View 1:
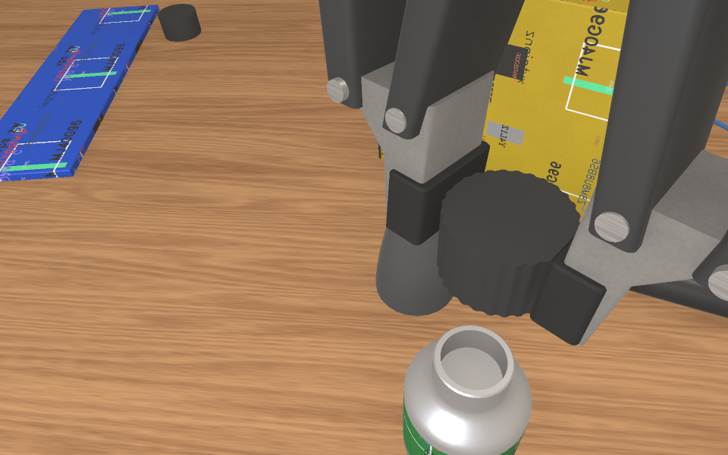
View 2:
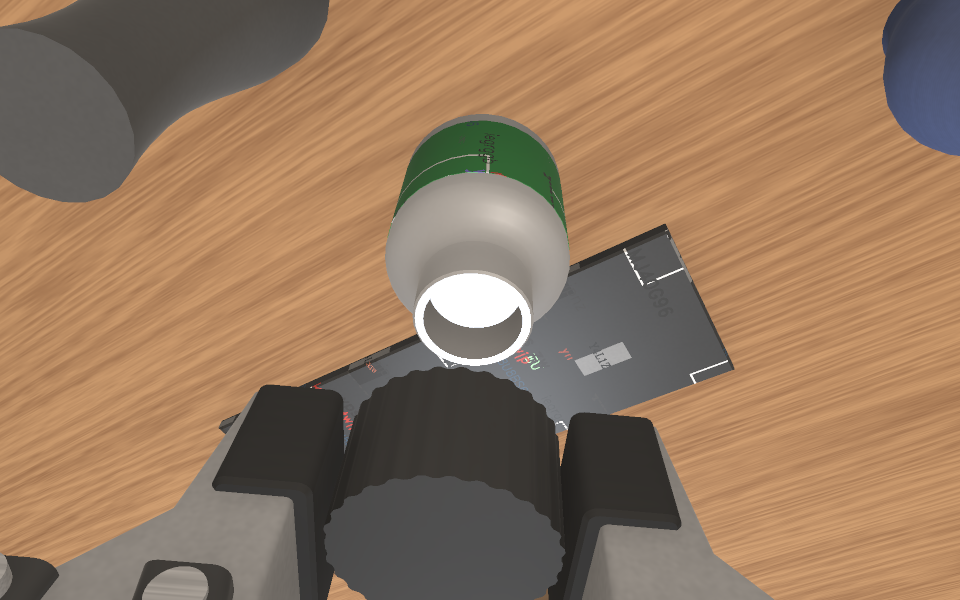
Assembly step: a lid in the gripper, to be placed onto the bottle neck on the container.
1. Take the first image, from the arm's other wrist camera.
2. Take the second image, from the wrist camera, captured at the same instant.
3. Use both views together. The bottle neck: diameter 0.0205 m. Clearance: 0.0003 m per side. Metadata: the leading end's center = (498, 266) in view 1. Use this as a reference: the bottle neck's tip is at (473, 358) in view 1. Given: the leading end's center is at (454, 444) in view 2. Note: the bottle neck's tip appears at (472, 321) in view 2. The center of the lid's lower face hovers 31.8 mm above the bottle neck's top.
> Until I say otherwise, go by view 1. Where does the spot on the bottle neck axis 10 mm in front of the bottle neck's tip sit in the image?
(478, 337)
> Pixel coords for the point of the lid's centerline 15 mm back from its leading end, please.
(508, 216)
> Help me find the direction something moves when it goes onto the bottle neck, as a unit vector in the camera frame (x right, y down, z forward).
[0.05, 0.68, 0.73]
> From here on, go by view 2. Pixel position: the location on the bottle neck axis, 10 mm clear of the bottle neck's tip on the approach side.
(469, 360)
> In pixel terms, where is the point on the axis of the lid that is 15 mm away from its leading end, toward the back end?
(443, 548)
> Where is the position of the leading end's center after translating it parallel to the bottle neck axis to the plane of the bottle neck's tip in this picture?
(467, 297)
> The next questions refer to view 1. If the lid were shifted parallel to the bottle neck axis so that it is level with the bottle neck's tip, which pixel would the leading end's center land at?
(481, 343)
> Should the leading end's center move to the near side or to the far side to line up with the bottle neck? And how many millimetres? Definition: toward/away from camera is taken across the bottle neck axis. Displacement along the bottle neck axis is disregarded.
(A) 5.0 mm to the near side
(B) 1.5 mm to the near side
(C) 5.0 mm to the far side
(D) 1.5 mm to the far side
A
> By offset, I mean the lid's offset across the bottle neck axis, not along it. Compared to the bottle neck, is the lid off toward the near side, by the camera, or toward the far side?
Toward the far side, 5.0 mm.
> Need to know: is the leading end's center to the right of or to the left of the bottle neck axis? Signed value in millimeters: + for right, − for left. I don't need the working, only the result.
+0.9
